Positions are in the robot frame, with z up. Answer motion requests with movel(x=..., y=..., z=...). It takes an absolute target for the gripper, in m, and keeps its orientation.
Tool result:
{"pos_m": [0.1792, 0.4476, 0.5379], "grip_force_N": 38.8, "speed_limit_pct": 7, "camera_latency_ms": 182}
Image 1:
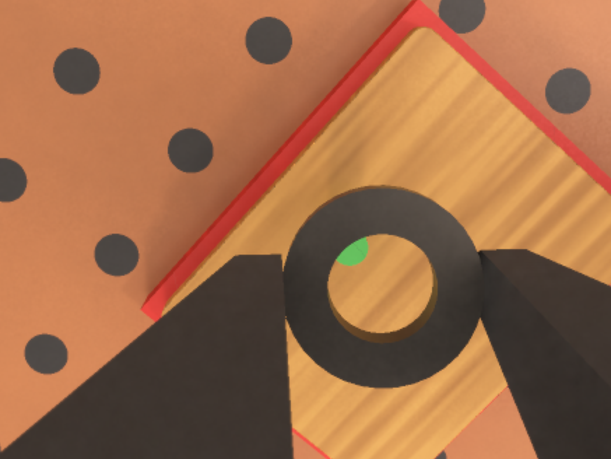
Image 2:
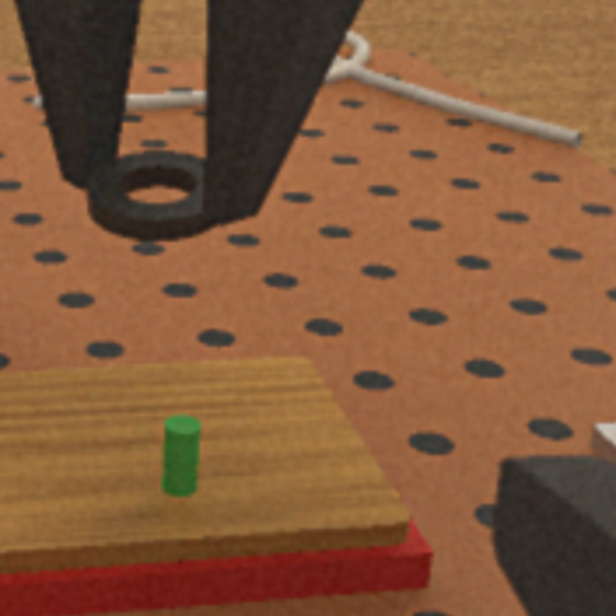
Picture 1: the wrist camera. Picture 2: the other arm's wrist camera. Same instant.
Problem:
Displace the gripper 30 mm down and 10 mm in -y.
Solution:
movel(x=0.1792, y=0.4376, z=0.5079)
